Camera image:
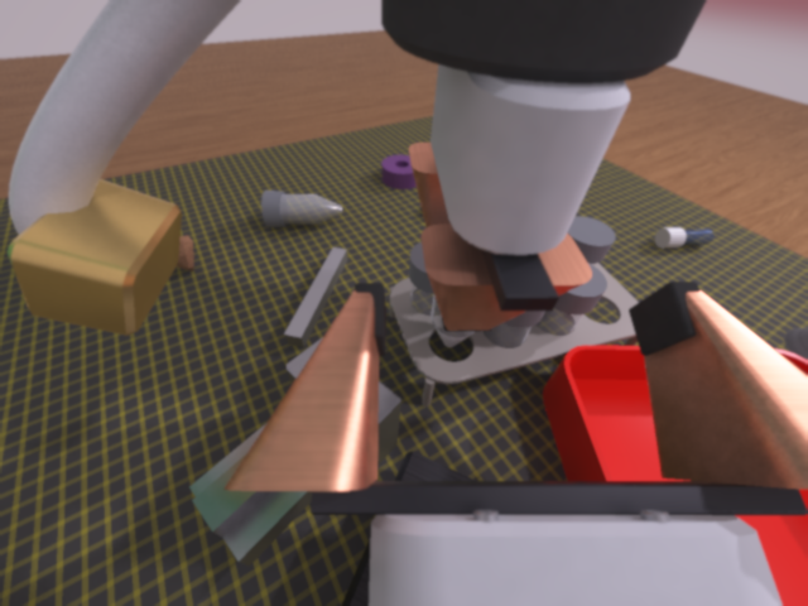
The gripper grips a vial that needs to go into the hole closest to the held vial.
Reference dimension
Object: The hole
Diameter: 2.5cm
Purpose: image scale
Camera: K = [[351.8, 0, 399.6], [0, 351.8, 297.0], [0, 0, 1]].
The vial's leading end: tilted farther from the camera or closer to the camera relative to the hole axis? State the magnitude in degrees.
2° farther
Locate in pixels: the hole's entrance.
[451, 342]
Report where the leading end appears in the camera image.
[449, 342]
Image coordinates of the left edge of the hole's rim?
[429, 336]
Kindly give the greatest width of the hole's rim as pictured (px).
46
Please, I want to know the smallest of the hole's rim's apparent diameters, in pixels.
36
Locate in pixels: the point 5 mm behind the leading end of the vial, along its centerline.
[450, 337]
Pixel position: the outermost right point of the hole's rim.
[474, 348]
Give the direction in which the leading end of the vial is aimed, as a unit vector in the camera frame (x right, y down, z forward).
[-0.03, 0.66, 0.75]
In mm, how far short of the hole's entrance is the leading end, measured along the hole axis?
0.2 mm
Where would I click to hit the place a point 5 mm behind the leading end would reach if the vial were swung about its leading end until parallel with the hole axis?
[450, 336]
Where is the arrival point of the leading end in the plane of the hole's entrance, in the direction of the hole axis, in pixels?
[449, 342]
